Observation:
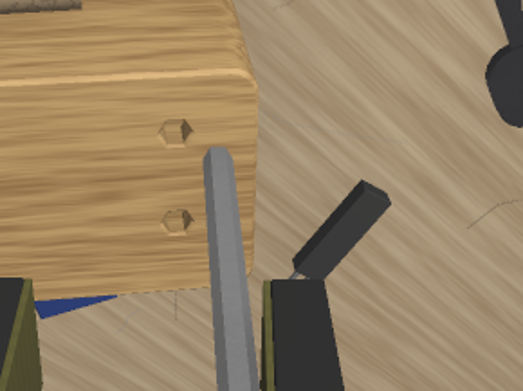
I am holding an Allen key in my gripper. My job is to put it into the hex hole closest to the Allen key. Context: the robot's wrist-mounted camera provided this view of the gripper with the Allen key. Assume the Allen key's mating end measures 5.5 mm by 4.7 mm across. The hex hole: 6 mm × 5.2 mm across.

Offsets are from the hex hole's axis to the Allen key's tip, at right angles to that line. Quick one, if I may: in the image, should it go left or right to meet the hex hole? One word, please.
left
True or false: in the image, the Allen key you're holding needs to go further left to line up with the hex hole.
True
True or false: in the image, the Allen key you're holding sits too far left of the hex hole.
False
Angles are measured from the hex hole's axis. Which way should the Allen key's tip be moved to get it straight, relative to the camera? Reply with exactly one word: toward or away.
toward
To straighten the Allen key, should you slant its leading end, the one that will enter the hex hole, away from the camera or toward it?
toward
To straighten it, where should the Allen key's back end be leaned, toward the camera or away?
It should be leaned away from the camera.
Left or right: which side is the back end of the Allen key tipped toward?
Left
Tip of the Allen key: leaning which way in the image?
Right
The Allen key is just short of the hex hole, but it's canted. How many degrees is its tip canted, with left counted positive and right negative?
-3°
